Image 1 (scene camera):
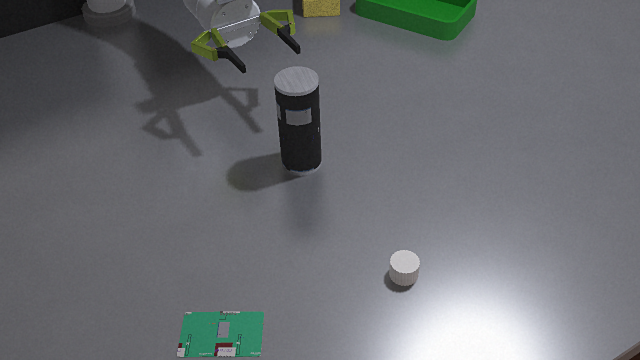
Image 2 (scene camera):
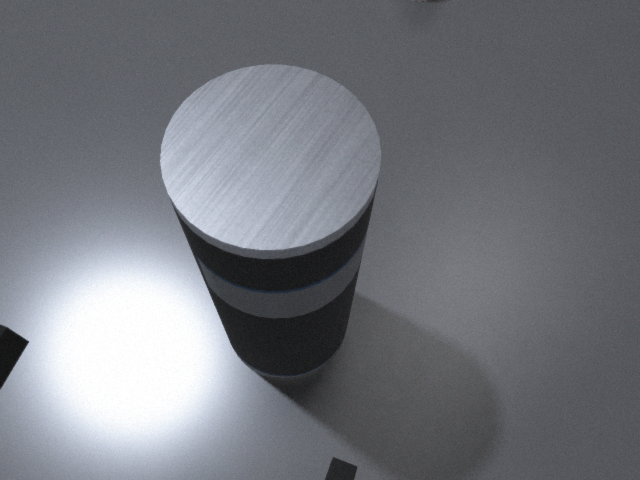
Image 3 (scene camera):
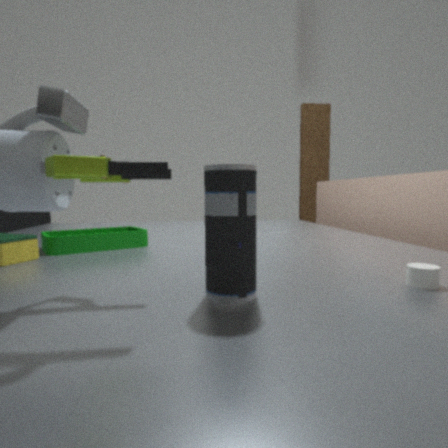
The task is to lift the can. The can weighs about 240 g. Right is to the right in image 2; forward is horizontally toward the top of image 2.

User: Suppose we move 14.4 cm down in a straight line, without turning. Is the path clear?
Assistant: No
